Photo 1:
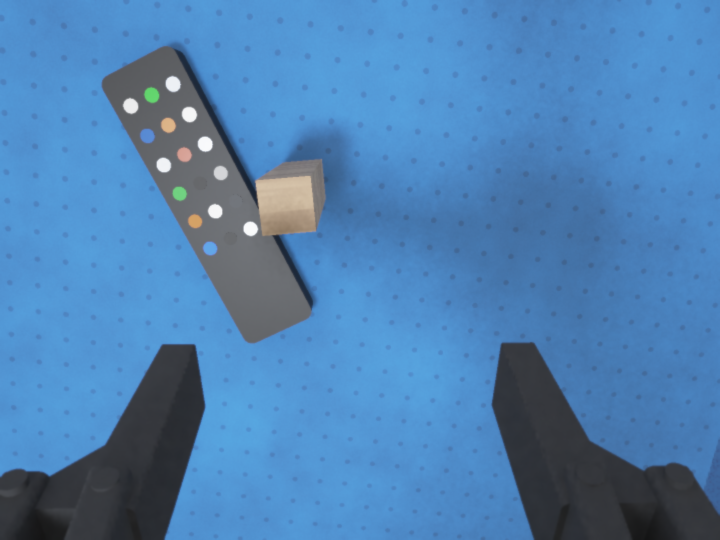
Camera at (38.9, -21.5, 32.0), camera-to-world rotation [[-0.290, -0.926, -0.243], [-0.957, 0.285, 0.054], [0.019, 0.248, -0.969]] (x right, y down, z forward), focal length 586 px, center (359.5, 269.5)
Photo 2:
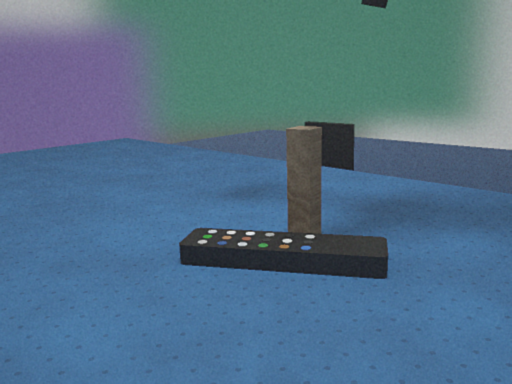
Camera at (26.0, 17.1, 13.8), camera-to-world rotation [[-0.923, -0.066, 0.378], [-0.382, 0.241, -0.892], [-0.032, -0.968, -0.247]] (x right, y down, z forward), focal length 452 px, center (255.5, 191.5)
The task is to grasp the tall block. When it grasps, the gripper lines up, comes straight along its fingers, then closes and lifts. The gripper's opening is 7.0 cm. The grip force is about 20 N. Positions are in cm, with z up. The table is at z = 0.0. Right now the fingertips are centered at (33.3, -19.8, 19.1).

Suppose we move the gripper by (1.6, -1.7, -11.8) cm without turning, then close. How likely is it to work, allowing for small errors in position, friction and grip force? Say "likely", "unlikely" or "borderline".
unlikely

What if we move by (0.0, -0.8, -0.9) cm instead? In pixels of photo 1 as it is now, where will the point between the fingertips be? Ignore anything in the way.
(378, 352)

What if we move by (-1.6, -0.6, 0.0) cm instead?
(390, 426)

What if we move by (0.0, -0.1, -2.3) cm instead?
(352, 340)

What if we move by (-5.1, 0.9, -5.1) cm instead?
(367, 450)

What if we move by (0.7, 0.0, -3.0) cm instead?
(342, 310)

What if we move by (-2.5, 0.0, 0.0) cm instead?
(378, 463)

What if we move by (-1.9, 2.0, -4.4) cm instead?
(306, 388)
